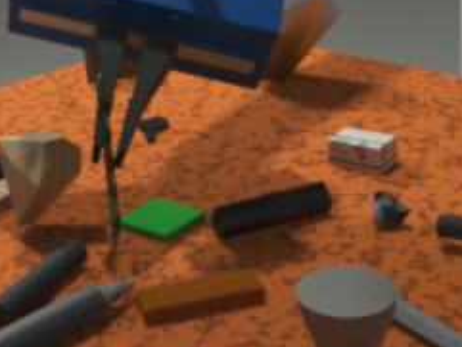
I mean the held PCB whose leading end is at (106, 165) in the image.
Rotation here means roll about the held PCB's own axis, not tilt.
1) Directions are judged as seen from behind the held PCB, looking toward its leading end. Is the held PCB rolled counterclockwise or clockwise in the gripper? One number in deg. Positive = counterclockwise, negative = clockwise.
-18.7
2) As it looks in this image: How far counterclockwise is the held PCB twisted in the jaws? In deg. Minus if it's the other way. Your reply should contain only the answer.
18.7
